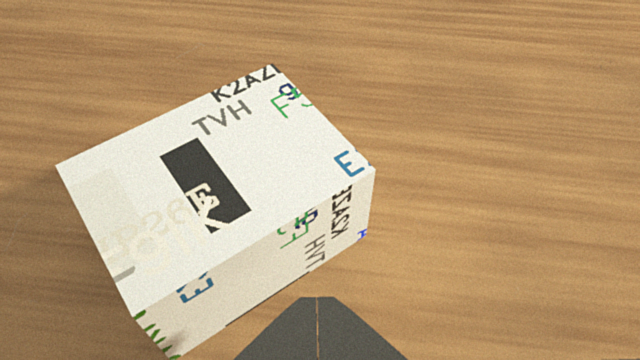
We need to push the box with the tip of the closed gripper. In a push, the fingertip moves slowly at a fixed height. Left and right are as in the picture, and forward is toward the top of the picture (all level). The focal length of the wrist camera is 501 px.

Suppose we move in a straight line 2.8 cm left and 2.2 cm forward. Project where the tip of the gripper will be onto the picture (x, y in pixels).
(213, 236)

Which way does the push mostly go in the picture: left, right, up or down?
left

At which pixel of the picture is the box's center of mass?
(225, 203)

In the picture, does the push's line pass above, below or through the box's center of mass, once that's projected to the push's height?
Below it

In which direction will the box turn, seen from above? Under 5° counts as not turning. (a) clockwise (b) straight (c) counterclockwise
a
